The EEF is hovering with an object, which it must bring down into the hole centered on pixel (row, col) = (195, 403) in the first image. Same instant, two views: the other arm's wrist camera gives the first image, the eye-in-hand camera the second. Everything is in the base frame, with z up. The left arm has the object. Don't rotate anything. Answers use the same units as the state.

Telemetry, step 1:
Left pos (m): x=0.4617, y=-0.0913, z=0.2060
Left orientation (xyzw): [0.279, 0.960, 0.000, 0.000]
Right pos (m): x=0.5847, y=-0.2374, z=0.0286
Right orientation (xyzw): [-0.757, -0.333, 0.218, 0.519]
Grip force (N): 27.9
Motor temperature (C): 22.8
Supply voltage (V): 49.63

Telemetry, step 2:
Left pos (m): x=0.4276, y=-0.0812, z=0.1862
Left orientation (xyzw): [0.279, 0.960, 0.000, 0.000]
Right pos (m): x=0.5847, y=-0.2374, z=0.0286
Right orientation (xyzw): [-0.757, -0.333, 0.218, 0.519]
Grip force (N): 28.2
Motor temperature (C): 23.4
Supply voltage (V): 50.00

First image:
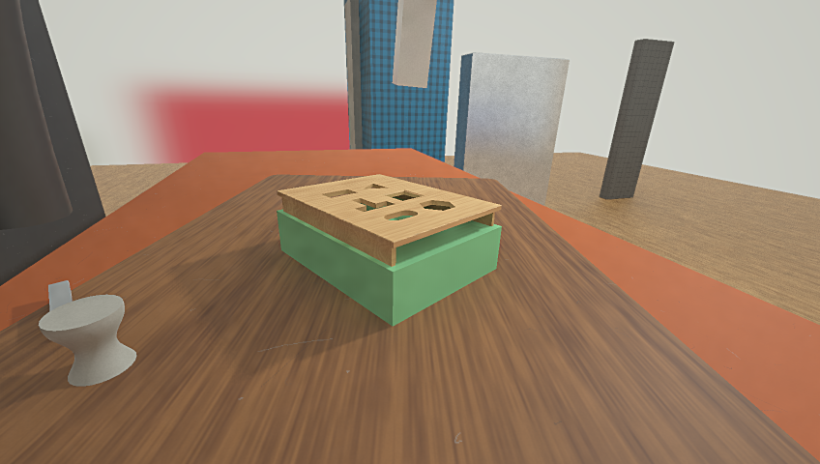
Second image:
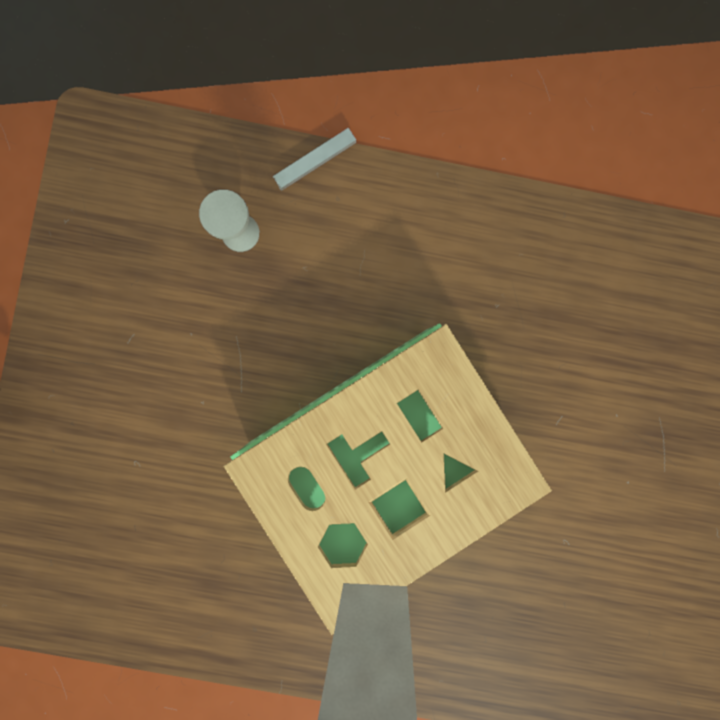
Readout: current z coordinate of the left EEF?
0.1862
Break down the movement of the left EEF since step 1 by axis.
x=-0.0341, y=0.0101, z=-0.0198
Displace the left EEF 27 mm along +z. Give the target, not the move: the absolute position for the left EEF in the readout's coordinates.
x=0.4276, y=-0.0812, z=0.2132
